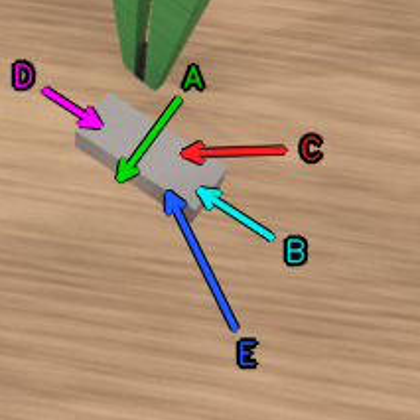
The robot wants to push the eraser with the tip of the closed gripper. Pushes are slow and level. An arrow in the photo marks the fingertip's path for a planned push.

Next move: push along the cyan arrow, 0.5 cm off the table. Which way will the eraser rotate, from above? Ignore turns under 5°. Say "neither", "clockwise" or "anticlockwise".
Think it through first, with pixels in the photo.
The push goes from [271, 236] to [200, 191].
In the photo, it goes mostly left.
The center of mass is at [149, 156].
The push's line passes through the center of mass.
Pushing left, through the center of mass, slides it with almost no turn.
Answer: neither
